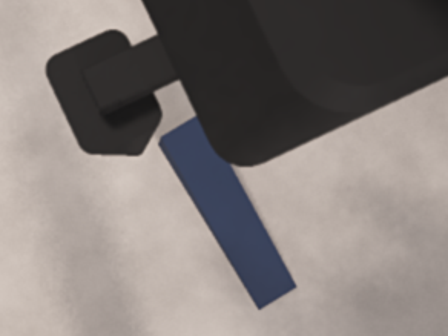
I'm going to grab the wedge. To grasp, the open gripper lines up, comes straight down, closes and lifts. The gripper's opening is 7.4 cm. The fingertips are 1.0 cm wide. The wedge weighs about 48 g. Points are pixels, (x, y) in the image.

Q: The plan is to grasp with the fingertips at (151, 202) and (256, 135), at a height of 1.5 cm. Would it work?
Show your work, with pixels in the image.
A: Way in: clear.
The fingers overlap it by 0.9 cm from their tips.
Width at the pads: 2.7 cm
Once gripped, the pads press on it head-on.
Weight: about 48 g
Center of mass: (215, 191), 1.5 cm horizontally from the middle of where it's gripped
The pads can hold that.
Answer: Yes
